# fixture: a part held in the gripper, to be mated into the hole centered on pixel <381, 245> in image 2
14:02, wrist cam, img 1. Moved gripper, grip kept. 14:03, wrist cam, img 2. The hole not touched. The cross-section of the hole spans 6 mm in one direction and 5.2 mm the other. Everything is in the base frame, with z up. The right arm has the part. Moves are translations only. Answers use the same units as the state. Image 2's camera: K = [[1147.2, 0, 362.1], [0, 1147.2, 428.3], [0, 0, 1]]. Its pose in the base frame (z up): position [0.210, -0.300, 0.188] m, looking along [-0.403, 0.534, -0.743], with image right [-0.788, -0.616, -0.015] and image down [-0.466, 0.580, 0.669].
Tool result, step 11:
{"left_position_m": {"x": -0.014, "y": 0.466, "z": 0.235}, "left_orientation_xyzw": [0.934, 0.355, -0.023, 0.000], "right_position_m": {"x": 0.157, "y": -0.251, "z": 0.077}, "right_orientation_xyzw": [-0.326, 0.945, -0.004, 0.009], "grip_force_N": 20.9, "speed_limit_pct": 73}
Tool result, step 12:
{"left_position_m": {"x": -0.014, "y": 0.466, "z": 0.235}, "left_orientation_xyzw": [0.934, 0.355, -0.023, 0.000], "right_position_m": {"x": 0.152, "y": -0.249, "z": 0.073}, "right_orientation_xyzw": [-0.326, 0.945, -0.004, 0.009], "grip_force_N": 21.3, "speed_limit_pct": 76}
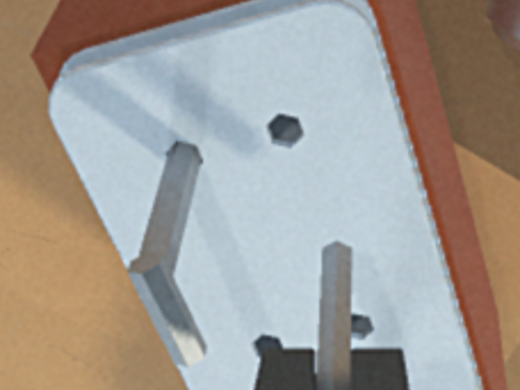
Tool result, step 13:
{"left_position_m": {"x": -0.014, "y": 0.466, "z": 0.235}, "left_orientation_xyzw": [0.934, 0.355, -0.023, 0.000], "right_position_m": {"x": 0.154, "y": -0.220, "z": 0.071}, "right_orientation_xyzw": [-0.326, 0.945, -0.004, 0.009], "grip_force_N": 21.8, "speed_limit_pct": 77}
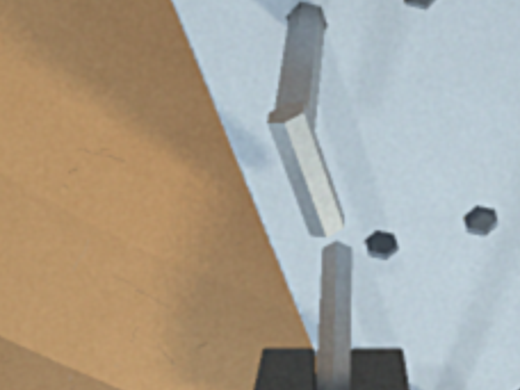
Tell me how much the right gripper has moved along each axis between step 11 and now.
{"x": -0.003, "y": 0.031, "z": -0.006}
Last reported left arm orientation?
[0.934, 0.355, -0.023, 0.000]
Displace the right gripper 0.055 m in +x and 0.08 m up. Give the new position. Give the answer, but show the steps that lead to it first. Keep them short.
Now at {"x": 0.154, "y": -0.220, "z": 0.071}
Move by {"x": 0.055, "y": 0.000, "z": 0.080}
x: 0.154 + 0.055 = 0.209
y: -0.220 + 0.000 = -0.220
z: 0.071 + 0.080 = 0.151
Answer: {"x": 0.209, "y": -0.220, "z": 0.151}
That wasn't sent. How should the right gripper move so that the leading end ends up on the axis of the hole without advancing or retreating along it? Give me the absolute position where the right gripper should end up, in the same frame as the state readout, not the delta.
{"x": 0.146, "y": -0.220, "z": 0.071}
